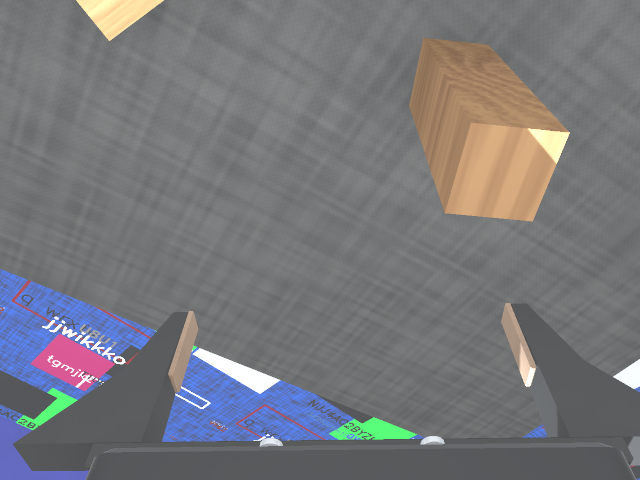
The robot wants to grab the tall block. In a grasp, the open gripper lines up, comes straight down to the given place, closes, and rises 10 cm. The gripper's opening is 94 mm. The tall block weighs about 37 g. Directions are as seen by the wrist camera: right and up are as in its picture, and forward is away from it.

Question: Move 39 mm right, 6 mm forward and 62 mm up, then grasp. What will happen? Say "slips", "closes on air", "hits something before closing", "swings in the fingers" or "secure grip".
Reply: secure grip
